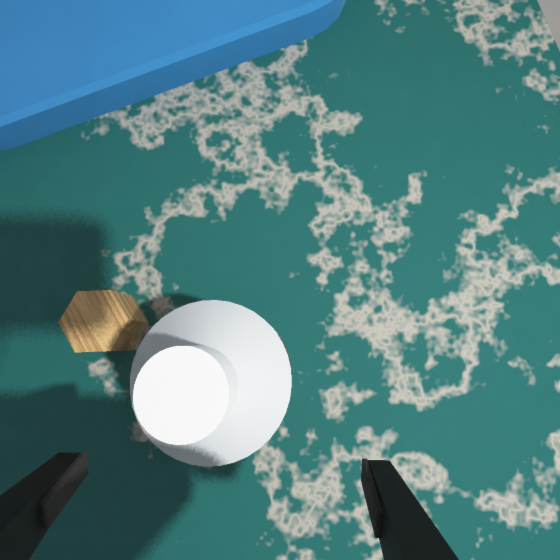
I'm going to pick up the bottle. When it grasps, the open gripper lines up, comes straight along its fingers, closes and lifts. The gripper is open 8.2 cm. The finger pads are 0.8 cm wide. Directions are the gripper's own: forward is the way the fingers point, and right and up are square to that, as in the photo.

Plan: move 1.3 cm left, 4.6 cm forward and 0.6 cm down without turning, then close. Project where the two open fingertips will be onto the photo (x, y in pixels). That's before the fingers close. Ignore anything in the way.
(109, 405) and (308, 410)

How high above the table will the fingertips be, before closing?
10.5 cm

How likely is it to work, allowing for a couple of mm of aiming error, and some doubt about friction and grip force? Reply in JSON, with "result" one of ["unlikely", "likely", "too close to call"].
{"result": "likely"}
